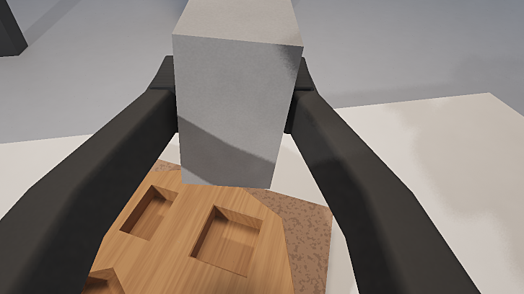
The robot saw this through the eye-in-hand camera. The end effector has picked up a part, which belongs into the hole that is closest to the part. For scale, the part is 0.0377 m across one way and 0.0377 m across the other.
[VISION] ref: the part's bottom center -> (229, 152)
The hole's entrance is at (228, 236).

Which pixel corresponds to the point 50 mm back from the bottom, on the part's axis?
(236, 64)
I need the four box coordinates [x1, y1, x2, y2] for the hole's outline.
[189, 204, 263, 275]
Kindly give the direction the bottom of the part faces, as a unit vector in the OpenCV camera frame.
[-0.10, 0.80, 0.59]
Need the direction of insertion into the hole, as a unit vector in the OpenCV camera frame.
[-0.01, 0.82, 0.57]
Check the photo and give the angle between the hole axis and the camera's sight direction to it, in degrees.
28°
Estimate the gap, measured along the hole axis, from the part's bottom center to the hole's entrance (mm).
90.7 mm
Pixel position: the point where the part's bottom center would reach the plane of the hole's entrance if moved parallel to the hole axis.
(234, 246)
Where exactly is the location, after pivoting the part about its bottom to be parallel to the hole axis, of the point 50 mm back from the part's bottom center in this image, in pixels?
(224, 62)
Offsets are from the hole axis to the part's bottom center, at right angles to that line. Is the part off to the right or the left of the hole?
It's off to the right.
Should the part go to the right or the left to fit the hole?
It should go to the left.
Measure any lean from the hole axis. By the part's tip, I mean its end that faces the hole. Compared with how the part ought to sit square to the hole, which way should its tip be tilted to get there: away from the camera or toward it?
Toward it
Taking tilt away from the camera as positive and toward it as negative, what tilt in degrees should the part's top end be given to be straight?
+2°
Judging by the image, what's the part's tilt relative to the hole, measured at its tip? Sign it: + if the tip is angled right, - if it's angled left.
-5°
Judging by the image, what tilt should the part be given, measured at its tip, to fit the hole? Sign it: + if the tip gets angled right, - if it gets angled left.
5°
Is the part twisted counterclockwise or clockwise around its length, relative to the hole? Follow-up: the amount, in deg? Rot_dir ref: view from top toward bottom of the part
Counterclockwise, 18°
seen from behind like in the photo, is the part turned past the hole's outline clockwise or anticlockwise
anticlockwise
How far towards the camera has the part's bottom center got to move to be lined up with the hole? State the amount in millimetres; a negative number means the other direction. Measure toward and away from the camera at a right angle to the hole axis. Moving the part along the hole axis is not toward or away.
-6.7
